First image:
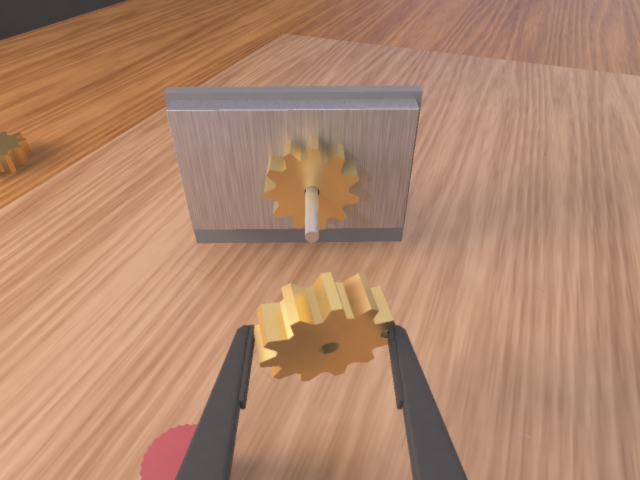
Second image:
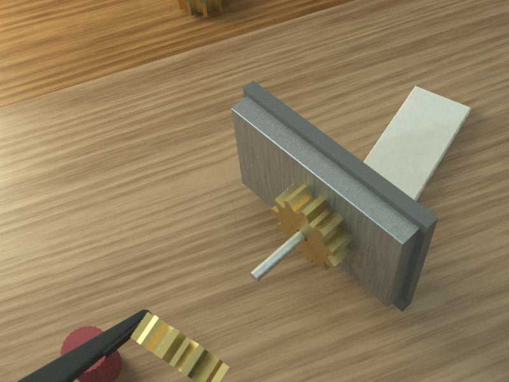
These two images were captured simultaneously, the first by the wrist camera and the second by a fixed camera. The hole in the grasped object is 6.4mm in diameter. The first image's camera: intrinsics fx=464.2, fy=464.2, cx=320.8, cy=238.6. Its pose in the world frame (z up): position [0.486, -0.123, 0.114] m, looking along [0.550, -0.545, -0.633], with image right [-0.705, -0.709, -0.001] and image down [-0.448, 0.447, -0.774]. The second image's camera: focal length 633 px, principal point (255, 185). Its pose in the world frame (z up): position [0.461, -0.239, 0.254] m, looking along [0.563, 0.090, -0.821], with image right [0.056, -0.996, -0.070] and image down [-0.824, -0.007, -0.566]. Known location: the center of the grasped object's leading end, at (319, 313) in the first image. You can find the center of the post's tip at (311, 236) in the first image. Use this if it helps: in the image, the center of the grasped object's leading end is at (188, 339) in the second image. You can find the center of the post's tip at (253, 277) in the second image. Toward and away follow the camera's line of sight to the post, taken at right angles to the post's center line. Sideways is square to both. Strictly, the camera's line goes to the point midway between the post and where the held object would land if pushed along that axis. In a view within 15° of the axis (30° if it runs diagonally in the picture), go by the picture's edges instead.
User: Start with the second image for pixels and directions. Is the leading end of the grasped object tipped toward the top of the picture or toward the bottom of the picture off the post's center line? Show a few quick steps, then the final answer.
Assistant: Leading end at (188, 339)
10 mm back along its center line: (174, 361)
If it were straight, that would be at (169, 356)
The difference has a component of 6.9 px toward the bottom of the picture
At about 2.5 px/mm, that's 6.9 / 2.5 = 2.8 mm
Its rear end leans asin(2.8 / 10) = 16° that way, so its leading end points toward the top of the picture
Answer: Up

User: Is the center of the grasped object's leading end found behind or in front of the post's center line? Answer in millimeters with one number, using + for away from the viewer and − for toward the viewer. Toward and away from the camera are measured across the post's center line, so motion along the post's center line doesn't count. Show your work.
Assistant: The second image: leading end at (188, 339), post at (253, 277)
The first image: leading end at (319, 313), post at (311, 236)
Let g be the gap along the axis, d the offset away from the second image's camera, and s the offset downward in the second image
s ≈ 1.7 mm
In the second image it looks 36.5 mm out along the axis: 0.97 g + 0.25 d = 36.5
In the first image it looks 23.1 mm out along the axis: 0.63 g + 0.72 d + 0.28 s = 23.1
Solving: g = 38.1 mm, d = -1.9 mm
Answer: -1.9
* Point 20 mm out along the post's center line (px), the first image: (311, 274)
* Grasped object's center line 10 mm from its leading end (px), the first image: (327, 342)
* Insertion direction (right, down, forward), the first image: [-0.01, -0.63, 0.77]
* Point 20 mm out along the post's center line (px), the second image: (218, 307)
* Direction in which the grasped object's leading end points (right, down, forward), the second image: [0.54, -0.79, 0.29]
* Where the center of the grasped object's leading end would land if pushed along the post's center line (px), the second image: (257, 279)
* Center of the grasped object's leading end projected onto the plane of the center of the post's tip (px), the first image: (318, 234)

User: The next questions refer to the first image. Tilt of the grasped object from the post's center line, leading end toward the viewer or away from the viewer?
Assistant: Toward

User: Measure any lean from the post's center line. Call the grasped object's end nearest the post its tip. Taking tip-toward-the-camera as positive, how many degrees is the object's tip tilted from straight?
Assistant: 10 degrees
